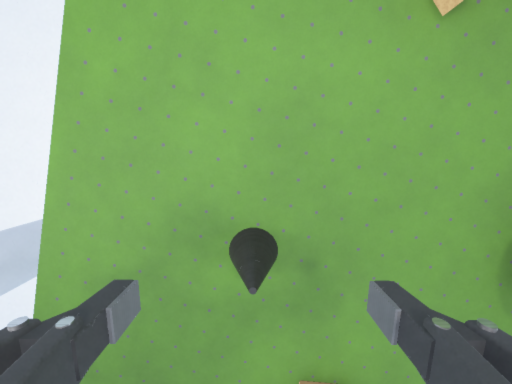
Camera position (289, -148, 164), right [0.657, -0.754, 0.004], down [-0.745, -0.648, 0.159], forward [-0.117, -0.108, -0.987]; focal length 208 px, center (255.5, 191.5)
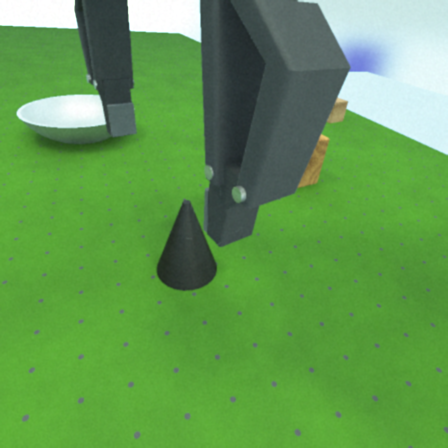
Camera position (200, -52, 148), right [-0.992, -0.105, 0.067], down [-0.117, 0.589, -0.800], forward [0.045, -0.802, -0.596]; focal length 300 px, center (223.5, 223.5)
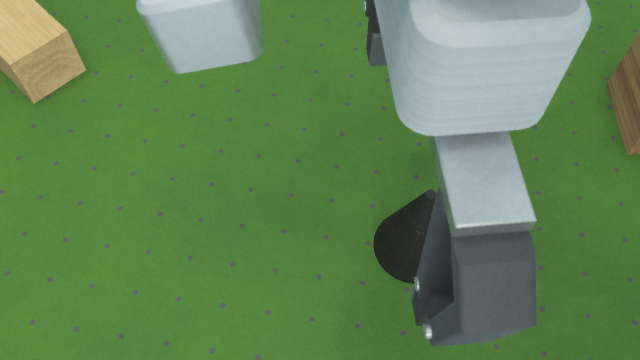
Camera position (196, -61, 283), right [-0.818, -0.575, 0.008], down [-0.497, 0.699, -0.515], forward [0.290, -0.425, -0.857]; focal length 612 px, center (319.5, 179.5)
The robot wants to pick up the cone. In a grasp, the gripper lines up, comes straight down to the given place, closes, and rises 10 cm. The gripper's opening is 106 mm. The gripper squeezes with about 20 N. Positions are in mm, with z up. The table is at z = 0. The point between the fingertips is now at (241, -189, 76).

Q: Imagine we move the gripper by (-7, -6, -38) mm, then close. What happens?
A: It's held firmly, and lifts cleanly.

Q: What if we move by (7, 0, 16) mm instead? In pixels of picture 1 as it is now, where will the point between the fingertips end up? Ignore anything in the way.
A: (264, 308)

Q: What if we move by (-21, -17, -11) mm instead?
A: (253, 327)

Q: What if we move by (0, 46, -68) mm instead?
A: (209, 202)

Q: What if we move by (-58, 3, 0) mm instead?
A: (172, 371)
